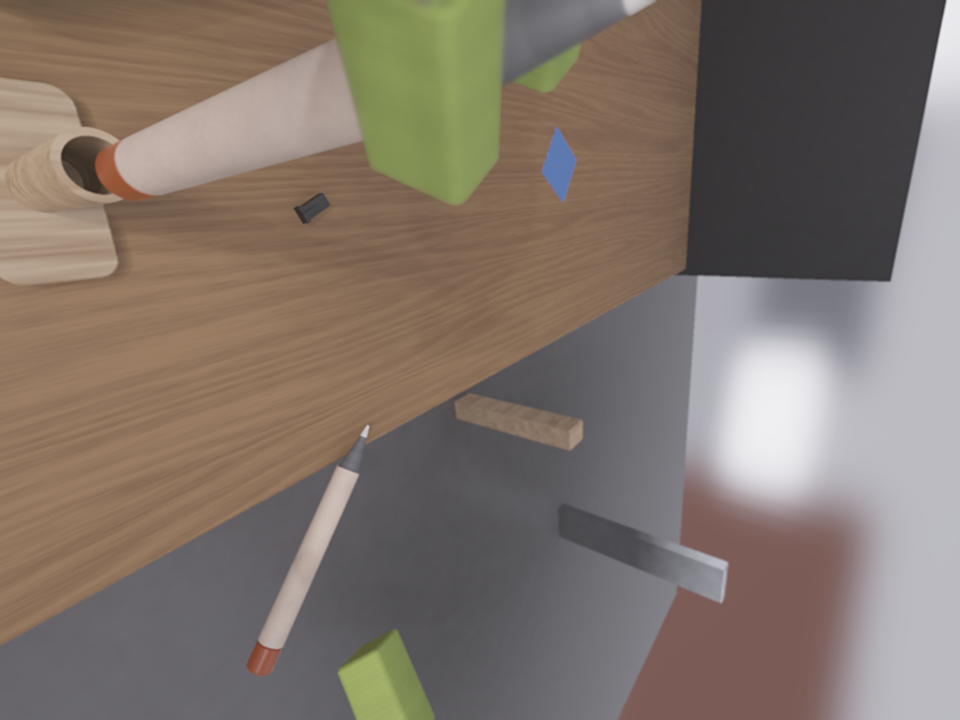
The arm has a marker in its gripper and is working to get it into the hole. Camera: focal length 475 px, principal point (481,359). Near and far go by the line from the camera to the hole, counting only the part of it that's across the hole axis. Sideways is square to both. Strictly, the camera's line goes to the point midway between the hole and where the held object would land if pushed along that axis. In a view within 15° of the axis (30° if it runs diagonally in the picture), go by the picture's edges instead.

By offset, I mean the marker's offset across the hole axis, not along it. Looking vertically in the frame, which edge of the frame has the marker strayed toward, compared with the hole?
The bottom edge
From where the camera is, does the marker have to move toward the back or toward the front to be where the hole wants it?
front
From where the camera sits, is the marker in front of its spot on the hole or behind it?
behind
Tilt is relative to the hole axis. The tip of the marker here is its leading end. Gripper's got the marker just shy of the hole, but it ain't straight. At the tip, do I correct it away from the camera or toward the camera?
Away
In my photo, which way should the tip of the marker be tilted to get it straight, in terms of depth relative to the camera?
Away from the camera
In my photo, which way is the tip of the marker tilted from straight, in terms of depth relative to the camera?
Toward the camera
